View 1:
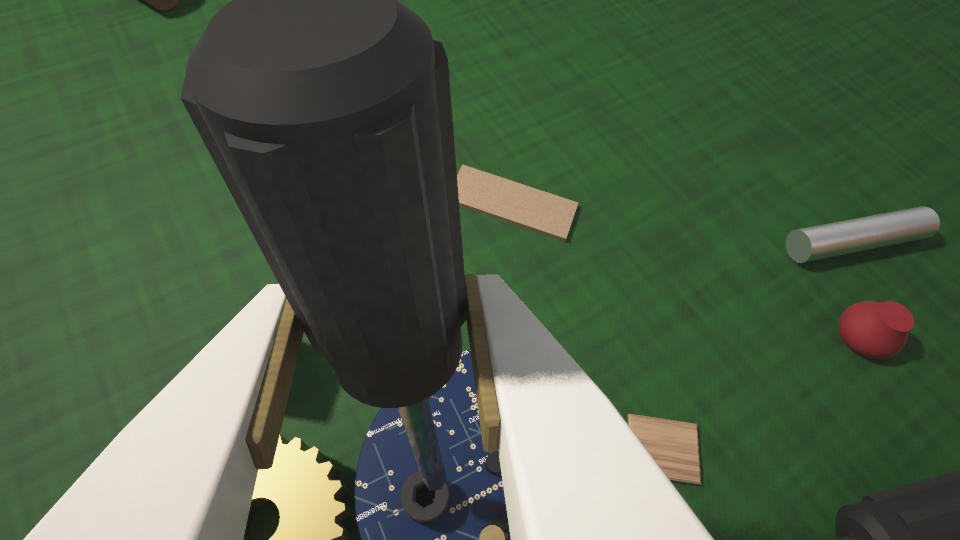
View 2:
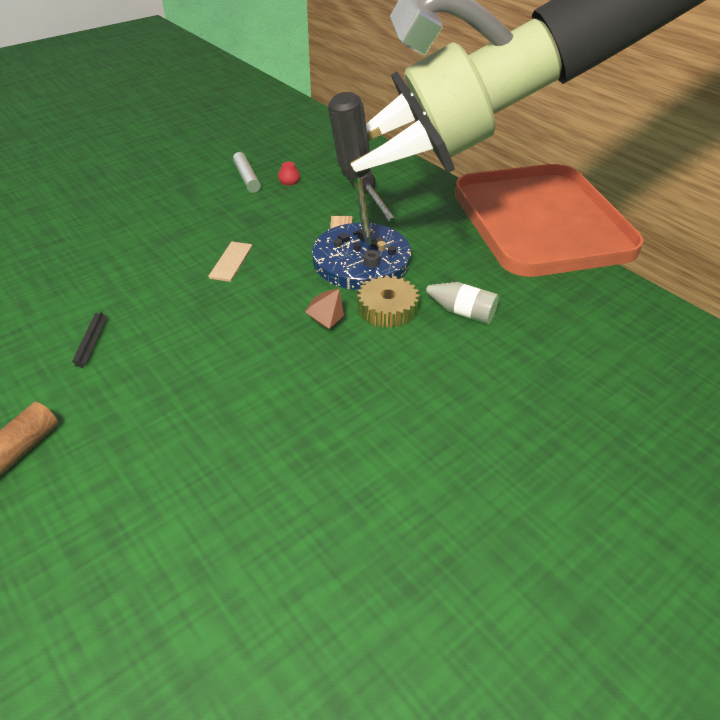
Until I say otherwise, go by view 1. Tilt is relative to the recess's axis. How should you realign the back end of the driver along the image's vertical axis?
Tilt it down
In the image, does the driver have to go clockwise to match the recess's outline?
No.
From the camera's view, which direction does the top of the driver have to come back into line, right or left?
Right
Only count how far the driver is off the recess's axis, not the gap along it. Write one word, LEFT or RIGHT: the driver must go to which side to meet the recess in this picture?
LEFT
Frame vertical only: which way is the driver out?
Toward the top
